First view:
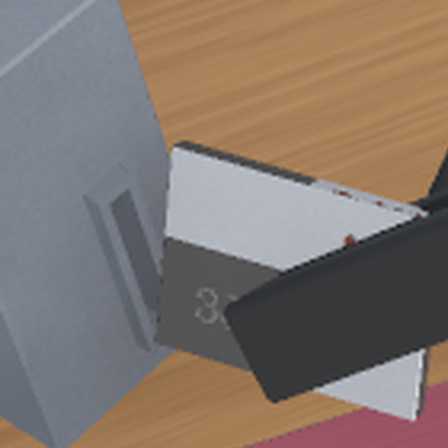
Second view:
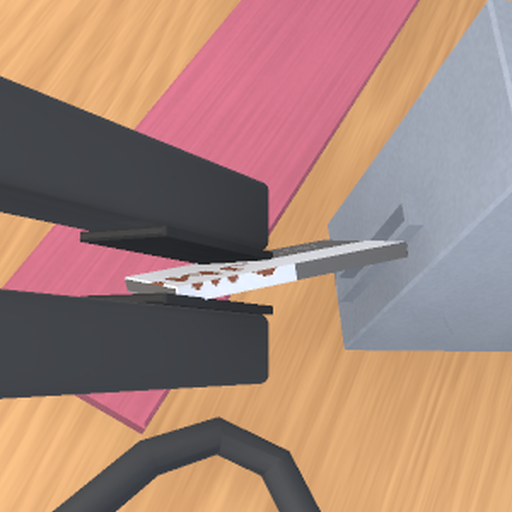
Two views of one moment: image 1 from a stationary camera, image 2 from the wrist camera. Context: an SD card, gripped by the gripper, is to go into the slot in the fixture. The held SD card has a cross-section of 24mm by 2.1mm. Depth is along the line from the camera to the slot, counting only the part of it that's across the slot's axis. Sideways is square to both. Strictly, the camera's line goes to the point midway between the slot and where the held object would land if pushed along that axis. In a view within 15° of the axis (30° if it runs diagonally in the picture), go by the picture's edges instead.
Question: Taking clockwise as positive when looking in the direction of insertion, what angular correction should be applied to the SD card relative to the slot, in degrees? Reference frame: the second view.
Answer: -28.3°
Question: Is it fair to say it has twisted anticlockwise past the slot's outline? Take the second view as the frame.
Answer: No
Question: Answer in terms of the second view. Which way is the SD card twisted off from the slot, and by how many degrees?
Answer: Clockwise, 28.3°
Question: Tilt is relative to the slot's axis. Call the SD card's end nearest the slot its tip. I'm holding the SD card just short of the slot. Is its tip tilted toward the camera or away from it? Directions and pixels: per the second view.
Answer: Away from the camera.
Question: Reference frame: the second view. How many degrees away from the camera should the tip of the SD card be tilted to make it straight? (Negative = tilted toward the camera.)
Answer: -6.6°
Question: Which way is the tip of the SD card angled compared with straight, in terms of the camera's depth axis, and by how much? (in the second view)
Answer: Away from the camera, 6.6°
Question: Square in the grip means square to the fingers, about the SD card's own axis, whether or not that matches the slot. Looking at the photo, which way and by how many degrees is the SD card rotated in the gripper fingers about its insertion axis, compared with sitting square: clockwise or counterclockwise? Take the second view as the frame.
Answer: clockwise, 7.9°
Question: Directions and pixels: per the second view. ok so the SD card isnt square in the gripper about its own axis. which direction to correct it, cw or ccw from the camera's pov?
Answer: ccw
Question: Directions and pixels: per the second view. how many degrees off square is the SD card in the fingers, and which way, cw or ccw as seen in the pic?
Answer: 7.9° cw
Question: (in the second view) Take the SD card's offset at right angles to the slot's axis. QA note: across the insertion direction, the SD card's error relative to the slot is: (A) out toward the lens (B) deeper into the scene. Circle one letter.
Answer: A
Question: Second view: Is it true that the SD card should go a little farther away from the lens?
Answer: Yes
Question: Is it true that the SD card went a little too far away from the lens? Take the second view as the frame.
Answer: No
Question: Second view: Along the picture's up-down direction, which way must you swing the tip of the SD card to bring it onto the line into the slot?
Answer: Downward
